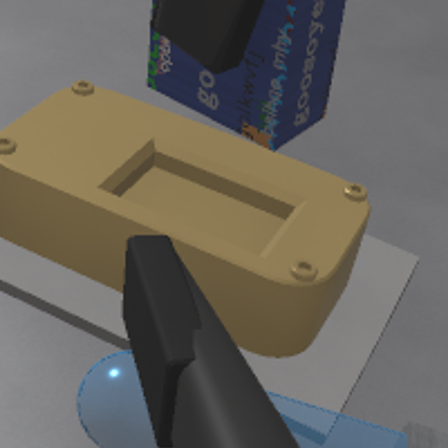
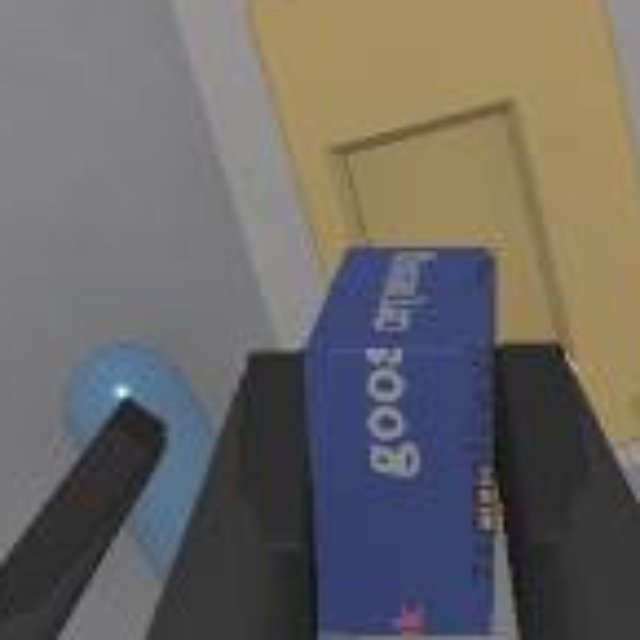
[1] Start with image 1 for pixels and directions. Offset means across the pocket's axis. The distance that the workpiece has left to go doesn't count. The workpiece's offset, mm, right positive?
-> 2.6 mm
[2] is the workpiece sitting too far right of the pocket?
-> yes
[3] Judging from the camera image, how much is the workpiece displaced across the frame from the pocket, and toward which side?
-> 2.6 mm toward the right
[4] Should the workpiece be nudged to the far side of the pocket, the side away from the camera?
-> Yes
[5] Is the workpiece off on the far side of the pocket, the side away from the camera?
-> No
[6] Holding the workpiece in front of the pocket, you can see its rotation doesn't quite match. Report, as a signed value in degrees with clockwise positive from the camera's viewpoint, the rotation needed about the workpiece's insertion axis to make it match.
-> -13 degrees
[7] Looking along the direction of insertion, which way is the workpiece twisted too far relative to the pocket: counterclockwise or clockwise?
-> clockwise
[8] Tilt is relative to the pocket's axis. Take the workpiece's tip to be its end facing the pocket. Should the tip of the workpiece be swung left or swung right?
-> It should be swung left.
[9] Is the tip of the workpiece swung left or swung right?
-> It's swung right.
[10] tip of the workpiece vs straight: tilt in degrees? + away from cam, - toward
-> +3°
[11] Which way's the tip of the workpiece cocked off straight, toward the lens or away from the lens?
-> Away
